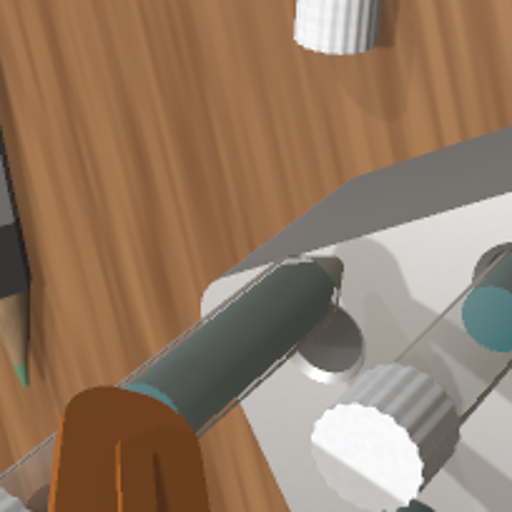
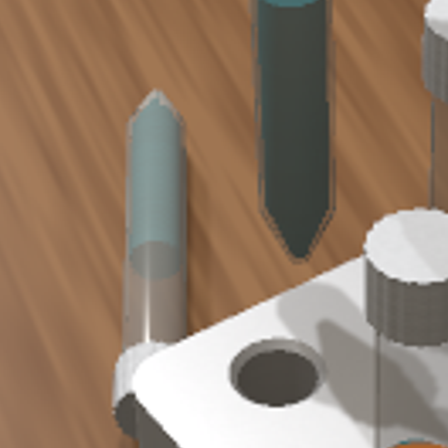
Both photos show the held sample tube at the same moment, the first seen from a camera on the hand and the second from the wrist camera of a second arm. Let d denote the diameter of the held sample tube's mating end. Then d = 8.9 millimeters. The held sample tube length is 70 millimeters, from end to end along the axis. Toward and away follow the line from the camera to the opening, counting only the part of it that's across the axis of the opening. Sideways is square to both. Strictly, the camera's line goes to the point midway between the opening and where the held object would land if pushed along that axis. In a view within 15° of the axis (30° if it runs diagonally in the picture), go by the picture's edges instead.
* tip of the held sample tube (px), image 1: [334, 265]
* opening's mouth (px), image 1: [322, 340]
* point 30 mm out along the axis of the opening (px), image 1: [191, 457]
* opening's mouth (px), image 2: [277, 372]
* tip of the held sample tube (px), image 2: [299, 258]
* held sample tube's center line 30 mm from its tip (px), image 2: [292, 52]
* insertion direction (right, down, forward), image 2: [0.02, 0.69, 0.73]
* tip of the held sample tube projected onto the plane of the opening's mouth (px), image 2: [300, 292]
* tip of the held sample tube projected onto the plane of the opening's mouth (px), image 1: [356, 247]

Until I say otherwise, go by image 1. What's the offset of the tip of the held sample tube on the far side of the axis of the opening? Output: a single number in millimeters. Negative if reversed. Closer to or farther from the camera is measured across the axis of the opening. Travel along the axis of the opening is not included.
-12.8

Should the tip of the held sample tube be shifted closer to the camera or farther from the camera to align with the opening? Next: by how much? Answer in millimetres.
farther, 12.8 mm

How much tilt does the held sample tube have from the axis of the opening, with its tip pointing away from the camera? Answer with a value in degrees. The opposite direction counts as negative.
0

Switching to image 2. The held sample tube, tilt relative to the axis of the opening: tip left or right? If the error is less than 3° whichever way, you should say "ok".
ok
